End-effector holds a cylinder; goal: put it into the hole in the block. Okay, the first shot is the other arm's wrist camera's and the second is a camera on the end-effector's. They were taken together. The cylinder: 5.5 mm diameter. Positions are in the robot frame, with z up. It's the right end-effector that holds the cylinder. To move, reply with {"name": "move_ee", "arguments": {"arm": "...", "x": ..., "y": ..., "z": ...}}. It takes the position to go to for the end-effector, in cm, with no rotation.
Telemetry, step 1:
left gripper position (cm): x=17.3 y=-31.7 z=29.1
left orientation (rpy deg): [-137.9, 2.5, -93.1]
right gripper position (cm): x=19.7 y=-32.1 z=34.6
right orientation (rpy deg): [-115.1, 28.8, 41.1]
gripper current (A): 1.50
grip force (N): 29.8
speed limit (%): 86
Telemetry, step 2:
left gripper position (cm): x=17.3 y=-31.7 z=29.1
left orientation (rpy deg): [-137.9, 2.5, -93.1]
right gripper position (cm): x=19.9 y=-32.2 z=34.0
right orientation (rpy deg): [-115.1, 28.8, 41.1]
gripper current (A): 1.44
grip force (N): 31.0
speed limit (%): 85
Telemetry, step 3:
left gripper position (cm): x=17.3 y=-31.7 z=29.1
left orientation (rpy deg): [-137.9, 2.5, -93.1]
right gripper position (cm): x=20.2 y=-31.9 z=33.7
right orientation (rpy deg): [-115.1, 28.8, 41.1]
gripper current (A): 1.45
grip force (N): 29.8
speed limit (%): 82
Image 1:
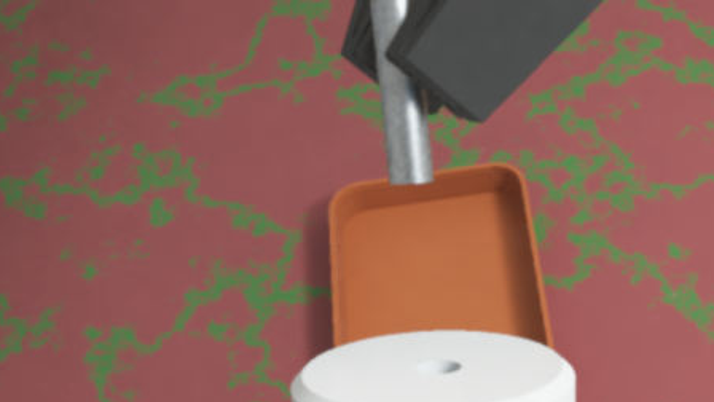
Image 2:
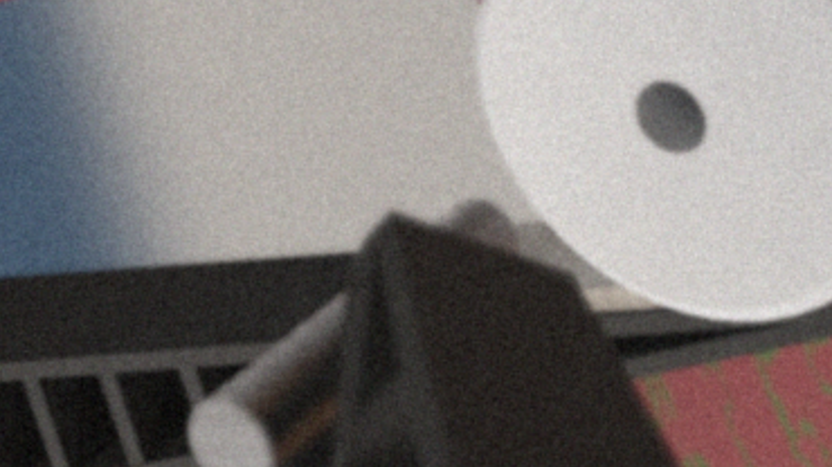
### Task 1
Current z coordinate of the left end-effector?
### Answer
29.1
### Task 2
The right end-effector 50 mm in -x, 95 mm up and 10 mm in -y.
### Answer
{"name": "move_ee", "arguments": {"arm": "right", "x": 15.2, "y": -32.9, "z": 43.2}}
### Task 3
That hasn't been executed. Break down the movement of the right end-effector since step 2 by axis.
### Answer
x=0.3 y=0.3 z=-0.3
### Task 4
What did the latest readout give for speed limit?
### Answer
82%
